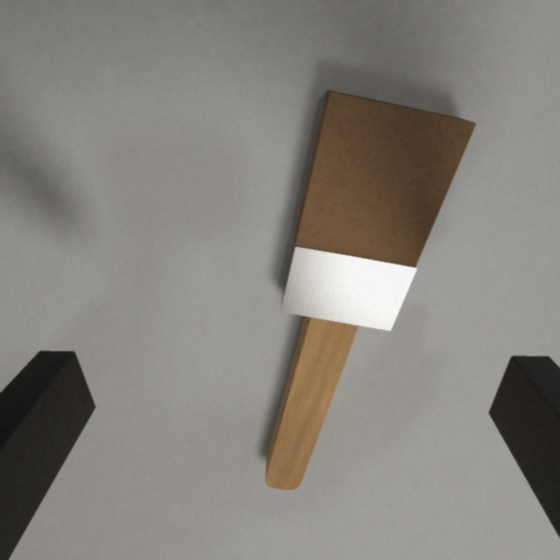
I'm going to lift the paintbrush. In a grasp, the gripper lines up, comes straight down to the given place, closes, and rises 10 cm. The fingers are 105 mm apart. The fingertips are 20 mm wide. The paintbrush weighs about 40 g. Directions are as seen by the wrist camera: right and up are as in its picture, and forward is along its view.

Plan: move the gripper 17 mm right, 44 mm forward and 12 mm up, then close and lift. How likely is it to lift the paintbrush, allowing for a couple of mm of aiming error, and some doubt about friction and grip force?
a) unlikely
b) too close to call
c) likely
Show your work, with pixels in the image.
Open fingertips: (192, 317) and (473, 319)
Their height above the table: 8 mm
Way in: clear.
The fingers overlap it by 5 mm from their tips.
Width at the pads: 41 mm
Once gripped, the pads press on it about 5° from head-on.
Weight: about 40 g
Center of mass: (332, 316), 3 mm horizontally from the middle of where it's gripped
The pads can hold that.
Answer: c

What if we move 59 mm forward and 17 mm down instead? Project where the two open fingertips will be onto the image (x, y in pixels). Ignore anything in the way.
(160, 384) and (413, 387)

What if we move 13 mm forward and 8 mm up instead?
(108, 340) and (472, 344)

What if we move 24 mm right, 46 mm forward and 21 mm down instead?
(212, 402) and (490, 406)

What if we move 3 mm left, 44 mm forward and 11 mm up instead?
(138, 321) and (420, 323)

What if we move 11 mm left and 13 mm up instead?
(44, 330) and (455, 334)

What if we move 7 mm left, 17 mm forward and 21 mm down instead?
(94, 433) and (442, 439)
